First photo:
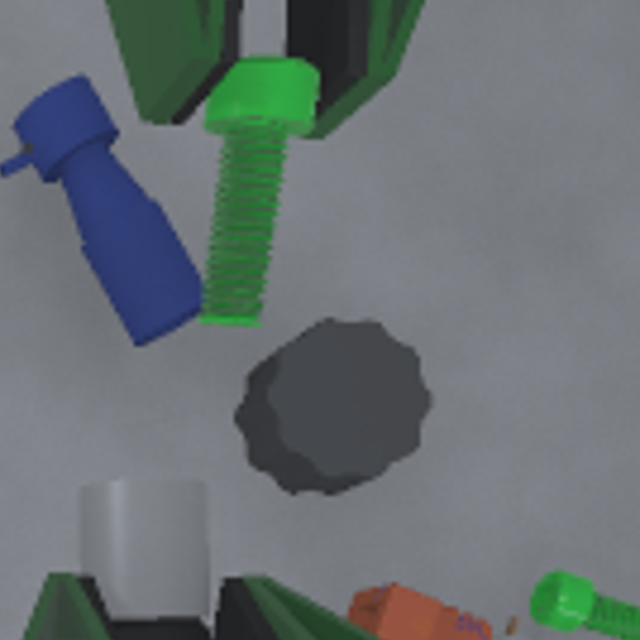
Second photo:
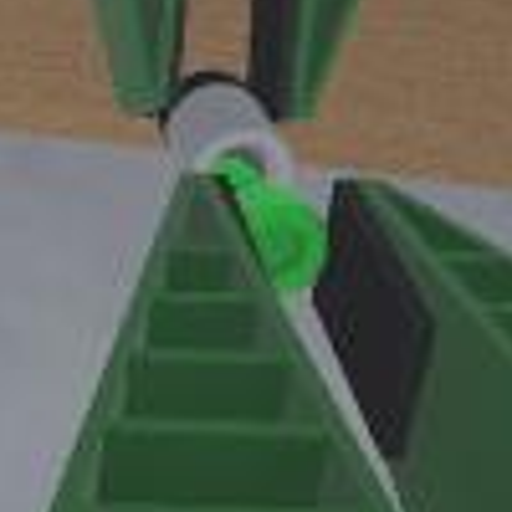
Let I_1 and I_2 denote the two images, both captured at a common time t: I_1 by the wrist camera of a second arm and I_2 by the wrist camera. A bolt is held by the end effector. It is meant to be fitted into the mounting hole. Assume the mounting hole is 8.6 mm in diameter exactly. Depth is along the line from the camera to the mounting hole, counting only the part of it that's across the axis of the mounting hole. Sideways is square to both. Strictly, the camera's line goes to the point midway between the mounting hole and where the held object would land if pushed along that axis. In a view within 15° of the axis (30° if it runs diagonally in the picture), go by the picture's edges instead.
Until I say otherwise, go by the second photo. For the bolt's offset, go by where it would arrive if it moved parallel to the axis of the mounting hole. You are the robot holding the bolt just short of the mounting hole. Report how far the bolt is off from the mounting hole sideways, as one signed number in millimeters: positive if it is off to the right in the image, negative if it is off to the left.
-2.4 mm
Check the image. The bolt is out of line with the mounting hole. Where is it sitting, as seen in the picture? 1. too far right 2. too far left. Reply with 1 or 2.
2
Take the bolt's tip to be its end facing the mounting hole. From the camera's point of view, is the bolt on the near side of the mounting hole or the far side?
The near side.
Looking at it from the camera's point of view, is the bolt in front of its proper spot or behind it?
front
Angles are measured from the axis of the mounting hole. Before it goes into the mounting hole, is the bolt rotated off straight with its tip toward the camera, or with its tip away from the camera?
It's rotated with its tip away from the camera.
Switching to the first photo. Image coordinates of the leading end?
(229, 324)
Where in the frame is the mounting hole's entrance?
(142, 487)
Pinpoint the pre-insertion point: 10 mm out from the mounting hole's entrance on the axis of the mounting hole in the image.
(140, 409)
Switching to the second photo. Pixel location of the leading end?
(226, 184)
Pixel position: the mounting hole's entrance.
(241, 176)
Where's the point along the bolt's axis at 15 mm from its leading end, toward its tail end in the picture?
(250, 214)
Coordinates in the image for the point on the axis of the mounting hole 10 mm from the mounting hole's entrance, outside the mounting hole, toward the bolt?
(259, 208)
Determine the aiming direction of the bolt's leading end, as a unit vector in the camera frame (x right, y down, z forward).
[0.00, -0.27, 0.96]
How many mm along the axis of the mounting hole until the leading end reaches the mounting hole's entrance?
18.6 mm
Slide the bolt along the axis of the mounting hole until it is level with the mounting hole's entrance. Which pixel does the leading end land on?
(195, 125)
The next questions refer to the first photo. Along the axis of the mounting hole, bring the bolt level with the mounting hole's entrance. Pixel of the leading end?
(233, 476)
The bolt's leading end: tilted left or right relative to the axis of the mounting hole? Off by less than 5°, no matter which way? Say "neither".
left
